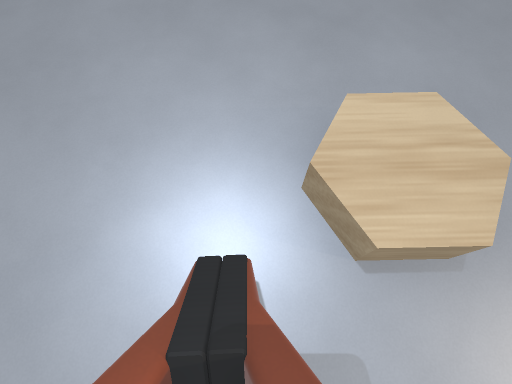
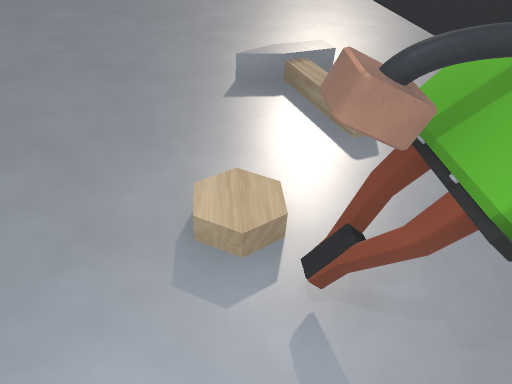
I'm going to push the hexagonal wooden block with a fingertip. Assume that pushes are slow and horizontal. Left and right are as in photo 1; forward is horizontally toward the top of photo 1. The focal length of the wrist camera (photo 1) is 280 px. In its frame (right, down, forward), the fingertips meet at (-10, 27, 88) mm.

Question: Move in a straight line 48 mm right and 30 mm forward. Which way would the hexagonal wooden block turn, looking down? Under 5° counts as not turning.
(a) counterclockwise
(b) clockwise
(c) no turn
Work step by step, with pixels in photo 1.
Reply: The push goes from (224, 277) to (363, 191).
In photo 1, it goes mostly right.
The center of mass is at (396, 174). Projected to the push's height, it's at (403, 167).
The push's line passes through the center of mass.
Pushing right, through the center of mass, slides it with almost no turn.
Answer: c
